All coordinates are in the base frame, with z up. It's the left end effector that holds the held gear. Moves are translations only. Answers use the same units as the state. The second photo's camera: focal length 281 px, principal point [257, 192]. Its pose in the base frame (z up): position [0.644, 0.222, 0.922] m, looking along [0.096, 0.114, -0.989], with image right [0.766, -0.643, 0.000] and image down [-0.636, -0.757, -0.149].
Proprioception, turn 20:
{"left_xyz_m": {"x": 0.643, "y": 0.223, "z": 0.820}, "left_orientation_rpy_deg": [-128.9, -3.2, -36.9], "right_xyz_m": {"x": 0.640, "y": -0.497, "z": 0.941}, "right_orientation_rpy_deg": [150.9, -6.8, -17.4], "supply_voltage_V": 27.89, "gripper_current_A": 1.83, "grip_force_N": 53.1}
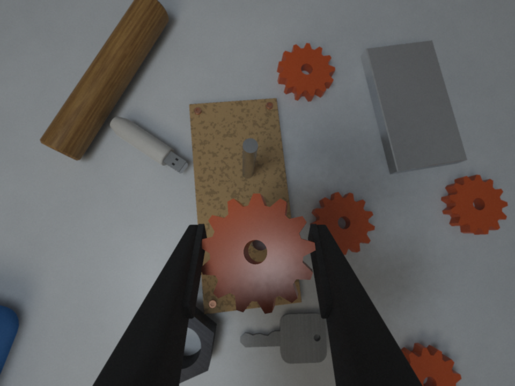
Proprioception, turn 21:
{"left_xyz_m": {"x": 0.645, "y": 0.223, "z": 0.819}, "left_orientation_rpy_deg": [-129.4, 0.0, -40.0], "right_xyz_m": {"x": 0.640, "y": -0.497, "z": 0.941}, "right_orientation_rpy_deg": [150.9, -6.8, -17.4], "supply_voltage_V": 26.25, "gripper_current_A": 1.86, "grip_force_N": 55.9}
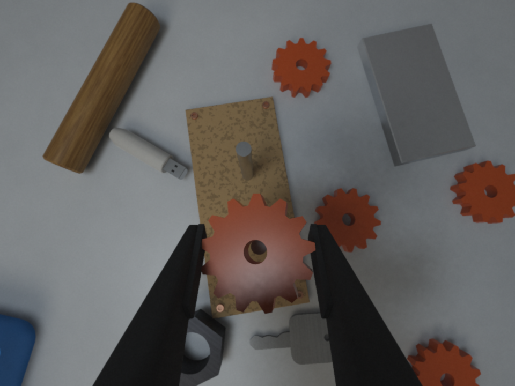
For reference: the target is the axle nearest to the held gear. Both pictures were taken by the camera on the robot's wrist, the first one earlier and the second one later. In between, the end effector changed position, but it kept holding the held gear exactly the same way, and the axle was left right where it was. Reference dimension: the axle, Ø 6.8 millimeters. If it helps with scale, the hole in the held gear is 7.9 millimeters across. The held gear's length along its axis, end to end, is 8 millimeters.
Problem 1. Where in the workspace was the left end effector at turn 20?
{"x": 0.643, "y": 0.223, "z": 0.820}
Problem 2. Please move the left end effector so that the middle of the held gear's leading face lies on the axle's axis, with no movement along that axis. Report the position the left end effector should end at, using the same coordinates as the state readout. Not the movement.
{"x": 0.646, "y": 0.224, "z": 0.819}
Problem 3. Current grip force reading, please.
55.9 N
